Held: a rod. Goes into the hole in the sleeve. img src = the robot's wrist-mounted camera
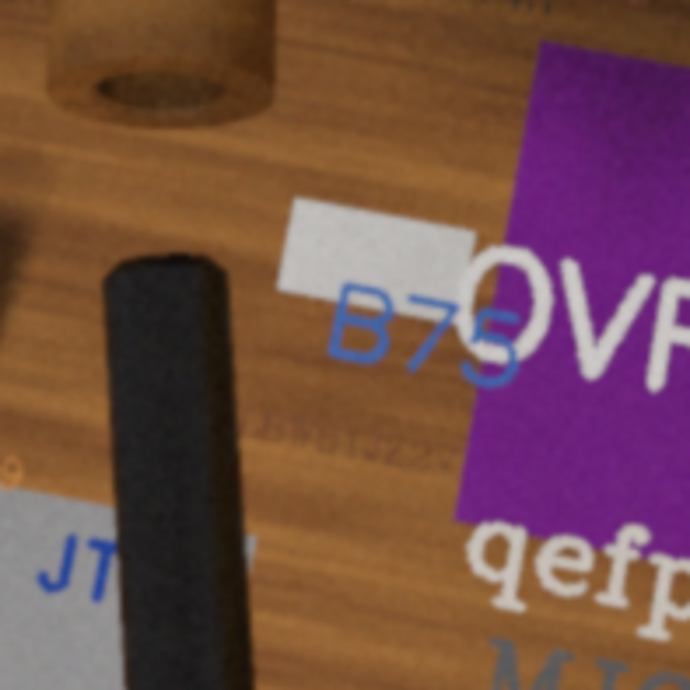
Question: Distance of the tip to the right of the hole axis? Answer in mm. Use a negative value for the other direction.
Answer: 1

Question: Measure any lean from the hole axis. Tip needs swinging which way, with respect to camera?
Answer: Away from the camera.

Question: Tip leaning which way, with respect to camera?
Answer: Toward the camera.

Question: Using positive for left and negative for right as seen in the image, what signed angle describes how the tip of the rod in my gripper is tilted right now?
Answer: 5°

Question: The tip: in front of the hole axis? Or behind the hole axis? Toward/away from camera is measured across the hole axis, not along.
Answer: in front

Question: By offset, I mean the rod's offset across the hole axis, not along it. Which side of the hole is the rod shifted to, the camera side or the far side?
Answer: The camera side, 1 mm.

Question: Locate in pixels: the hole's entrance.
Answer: [160, 95]

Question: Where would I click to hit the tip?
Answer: [164, 262]

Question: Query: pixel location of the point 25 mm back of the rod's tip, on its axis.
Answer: [187, 655]

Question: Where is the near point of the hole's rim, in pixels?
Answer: [161, 73]

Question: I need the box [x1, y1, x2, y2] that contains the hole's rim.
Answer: [96, 73, 225, 115]

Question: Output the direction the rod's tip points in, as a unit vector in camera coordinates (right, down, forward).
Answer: [-0.06, -0.99, 0.13]

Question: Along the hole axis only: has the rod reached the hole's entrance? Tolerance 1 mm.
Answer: no

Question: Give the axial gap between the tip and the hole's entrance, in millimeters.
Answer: 12 mm

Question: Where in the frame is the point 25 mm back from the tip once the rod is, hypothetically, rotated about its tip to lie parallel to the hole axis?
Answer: [154, 655]

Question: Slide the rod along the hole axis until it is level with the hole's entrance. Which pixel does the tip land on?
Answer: [168, 88]
